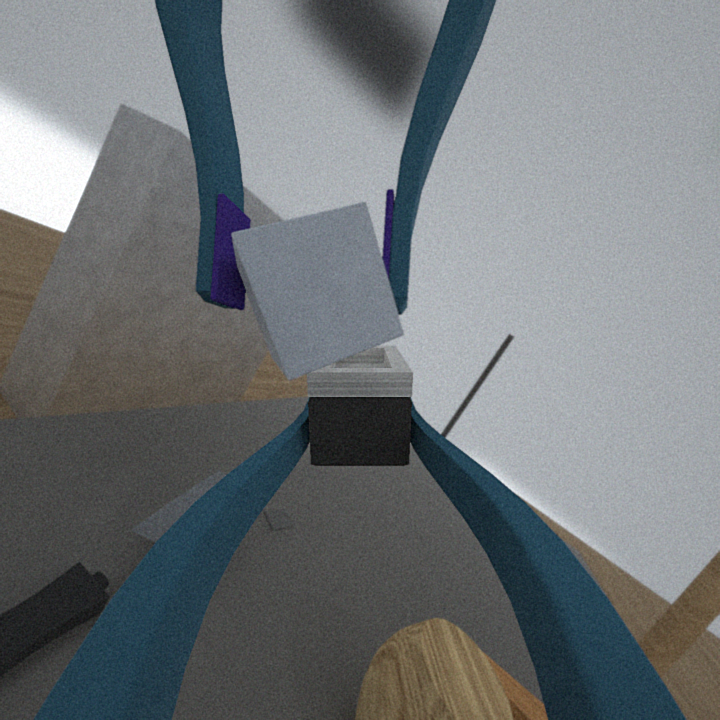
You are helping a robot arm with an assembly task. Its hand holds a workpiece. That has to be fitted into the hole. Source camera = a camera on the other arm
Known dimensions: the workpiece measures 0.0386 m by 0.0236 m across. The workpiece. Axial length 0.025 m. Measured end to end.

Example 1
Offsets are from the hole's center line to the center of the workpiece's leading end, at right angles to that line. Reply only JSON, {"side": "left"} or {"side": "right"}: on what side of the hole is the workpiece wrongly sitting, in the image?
{"side": "left"}

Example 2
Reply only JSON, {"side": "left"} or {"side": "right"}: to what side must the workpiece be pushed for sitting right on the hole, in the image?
{"side": "right"}

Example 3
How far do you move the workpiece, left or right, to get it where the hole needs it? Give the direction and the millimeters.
11 mm right

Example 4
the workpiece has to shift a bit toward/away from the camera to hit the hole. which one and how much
away, 57 mm

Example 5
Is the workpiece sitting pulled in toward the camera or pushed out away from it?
Pulled in toward the camera, 57 mm.

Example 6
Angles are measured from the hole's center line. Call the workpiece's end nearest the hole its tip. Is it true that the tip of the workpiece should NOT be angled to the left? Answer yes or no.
no

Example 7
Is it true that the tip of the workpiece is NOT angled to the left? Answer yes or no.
yes

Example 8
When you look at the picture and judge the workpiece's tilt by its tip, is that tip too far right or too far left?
The tip is too far right.
